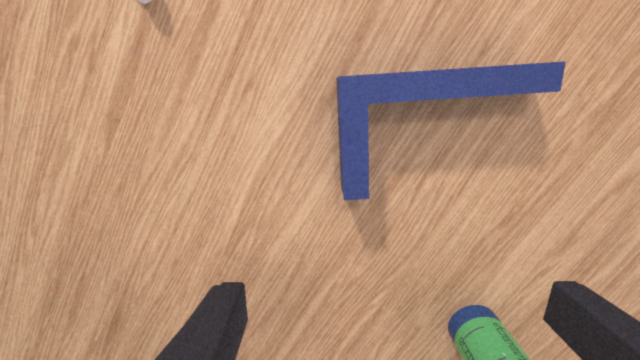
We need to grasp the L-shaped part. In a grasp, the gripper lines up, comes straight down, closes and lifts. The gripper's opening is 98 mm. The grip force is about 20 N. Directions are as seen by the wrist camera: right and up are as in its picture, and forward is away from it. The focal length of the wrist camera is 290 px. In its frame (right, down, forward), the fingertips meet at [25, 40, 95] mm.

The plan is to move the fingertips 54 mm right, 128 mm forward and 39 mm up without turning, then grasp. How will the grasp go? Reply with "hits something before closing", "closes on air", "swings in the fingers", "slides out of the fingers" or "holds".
hits something before closing

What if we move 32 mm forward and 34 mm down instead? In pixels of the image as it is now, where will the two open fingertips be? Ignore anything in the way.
[265, 347] and [489, 347]

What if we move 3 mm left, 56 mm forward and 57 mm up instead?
[267, 147] and [456, 146]

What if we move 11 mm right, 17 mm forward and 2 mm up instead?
[285, 278] and [541, 277]

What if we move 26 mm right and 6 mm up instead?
[327, 283] and [627, 282]

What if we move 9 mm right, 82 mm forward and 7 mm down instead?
[294, 256] and [455, 256]

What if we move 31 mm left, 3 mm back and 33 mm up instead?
[147, 200] and [457, 199]
